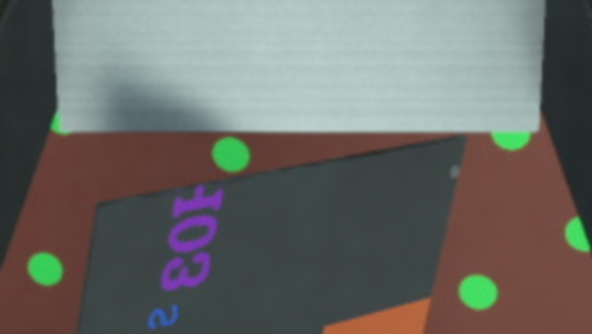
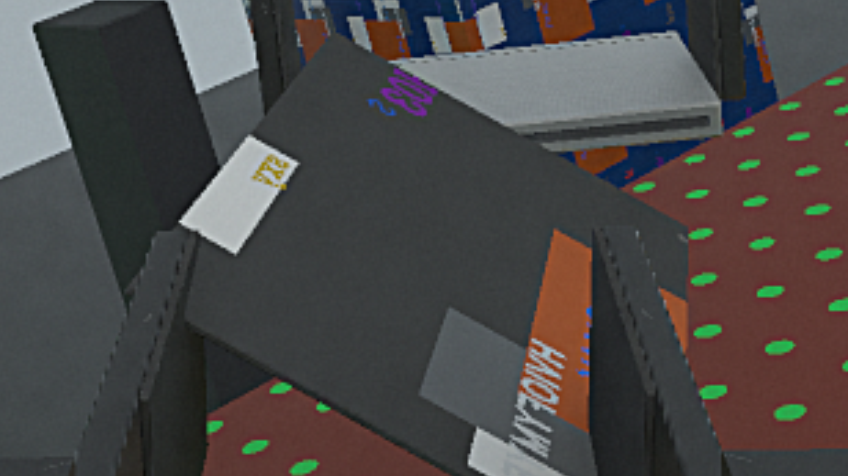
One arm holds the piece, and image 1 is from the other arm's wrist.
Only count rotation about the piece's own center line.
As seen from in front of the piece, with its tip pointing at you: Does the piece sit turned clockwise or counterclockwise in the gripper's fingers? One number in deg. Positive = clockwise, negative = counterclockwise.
-28
